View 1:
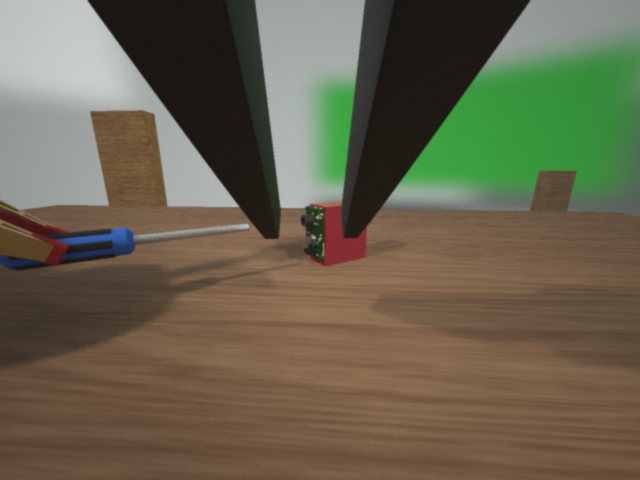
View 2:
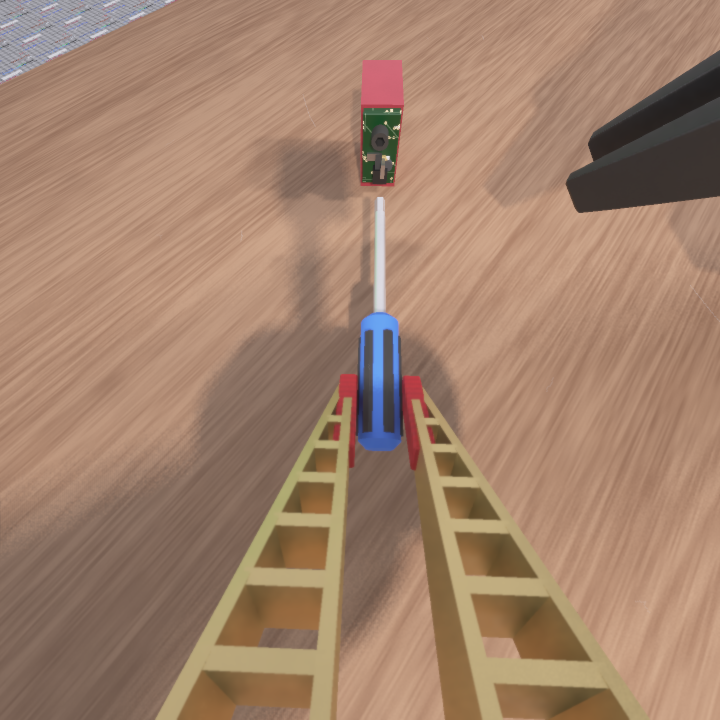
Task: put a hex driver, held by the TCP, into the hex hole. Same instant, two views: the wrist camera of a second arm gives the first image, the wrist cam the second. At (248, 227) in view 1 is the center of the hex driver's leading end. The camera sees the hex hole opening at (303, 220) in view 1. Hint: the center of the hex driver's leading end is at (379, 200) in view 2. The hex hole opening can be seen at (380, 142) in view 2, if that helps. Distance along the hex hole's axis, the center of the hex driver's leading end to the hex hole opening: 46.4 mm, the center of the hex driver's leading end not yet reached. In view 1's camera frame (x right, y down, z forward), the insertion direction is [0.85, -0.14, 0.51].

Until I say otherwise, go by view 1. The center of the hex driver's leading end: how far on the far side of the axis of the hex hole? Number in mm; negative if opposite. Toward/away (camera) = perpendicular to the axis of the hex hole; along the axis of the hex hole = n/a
0
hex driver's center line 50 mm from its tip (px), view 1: (172, 235)
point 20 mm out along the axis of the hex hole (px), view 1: (281, 223)
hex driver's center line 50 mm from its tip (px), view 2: (379, 278)
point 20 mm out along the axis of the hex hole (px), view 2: (380, 165)
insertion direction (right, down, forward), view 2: [0.03, -0.92, 0.39]
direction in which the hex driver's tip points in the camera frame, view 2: [0.03, -0.92, 0.39]
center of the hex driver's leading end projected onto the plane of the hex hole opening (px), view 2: (380, 142)
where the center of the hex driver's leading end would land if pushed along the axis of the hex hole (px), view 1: (303, 220)
